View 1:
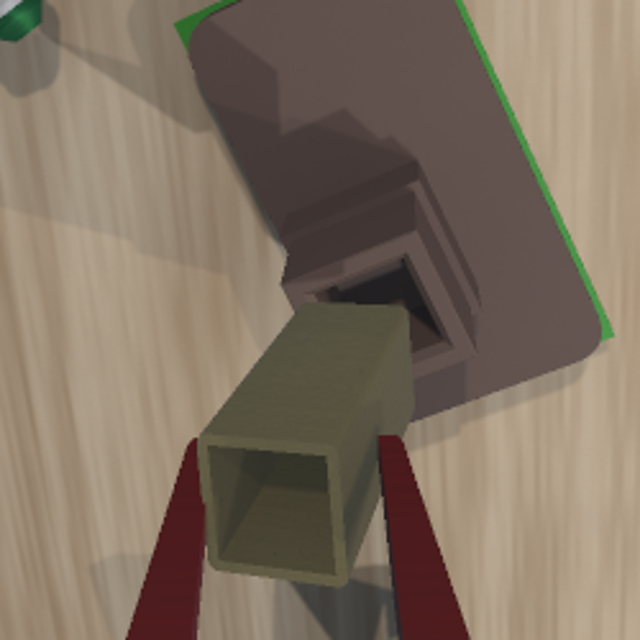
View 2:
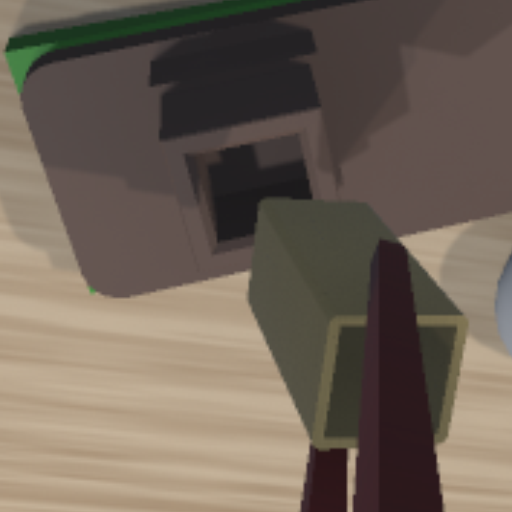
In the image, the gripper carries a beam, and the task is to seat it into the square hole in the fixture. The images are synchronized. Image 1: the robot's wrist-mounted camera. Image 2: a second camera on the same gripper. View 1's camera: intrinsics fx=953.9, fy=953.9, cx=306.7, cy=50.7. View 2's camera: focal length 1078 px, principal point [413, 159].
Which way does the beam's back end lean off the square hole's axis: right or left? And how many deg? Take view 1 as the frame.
Left, 12.1°

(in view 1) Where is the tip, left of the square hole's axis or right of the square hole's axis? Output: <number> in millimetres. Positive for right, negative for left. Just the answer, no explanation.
-4

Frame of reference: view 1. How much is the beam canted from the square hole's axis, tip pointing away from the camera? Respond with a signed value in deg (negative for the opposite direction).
+4.8

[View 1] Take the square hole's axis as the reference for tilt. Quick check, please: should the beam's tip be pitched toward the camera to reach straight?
Yes

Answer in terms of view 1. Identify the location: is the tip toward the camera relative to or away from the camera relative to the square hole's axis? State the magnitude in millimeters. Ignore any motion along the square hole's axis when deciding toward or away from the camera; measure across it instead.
Toward, 7 mm

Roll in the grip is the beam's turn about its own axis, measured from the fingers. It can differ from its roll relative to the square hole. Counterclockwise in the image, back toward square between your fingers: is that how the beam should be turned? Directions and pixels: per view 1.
No

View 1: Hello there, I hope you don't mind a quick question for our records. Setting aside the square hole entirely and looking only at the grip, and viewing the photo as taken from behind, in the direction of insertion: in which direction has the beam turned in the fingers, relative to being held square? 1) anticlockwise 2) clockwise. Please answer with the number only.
1

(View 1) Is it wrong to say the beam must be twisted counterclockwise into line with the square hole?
No

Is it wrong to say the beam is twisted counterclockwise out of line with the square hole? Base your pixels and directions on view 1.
Yes
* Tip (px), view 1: [356, 357]
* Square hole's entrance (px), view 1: [378, 321]
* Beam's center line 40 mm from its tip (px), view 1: [286, 482]
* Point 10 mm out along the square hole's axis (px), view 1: [377, 346]
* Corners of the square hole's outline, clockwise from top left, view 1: [313, 297], [403, 261], [444, 344], [355, 378]
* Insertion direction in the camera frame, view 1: [0.09, -0.23, 0.97]
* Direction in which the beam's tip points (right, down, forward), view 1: [0.30, -0.13, 0.95]
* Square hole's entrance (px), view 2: [257, 192]
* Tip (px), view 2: [309, 253]
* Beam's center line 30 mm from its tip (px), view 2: [357, 328]
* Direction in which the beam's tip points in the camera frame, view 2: [-0.33, -0.30, 0.90]
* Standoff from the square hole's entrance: 25 mm
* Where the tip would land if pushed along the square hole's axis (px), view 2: [296, 183]
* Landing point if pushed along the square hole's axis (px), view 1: [361, 290]

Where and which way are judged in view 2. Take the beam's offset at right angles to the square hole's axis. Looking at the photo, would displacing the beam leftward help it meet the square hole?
Yes

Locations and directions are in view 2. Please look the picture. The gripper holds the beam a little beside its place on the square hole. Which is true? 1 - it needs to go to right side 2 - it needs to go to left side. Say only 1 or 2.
2
